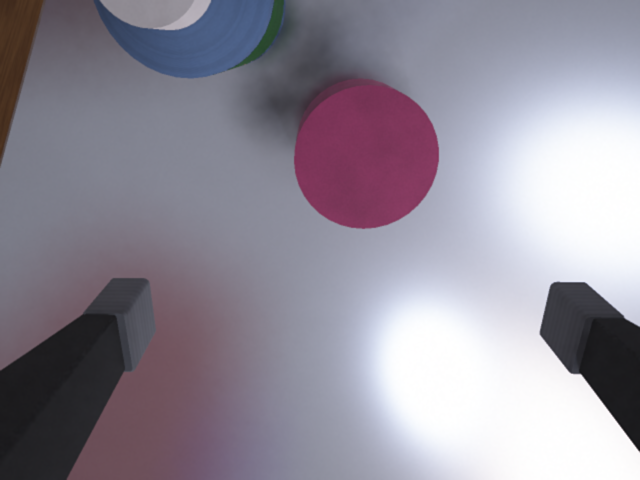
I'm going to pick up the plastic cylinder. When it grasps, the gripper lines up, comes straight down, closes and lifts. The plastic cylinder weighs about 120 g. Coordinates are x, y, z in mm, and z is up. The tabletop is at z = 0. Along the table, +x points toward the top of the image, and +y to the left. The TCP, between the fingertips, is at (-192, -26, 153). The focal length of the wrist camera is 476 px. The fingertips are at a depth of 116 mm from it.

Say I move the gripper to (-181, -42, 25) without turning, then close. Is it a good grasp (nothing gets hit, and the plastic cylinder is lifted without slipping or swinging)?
Yes.

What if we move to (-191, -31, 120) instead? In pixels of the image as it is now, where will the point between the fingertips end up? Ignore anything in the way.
(359, 249)

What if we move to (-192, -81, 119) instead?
(520, 249)

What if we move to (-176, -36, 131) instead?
(383, 218)

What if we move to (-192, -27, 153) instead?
(357, 307)
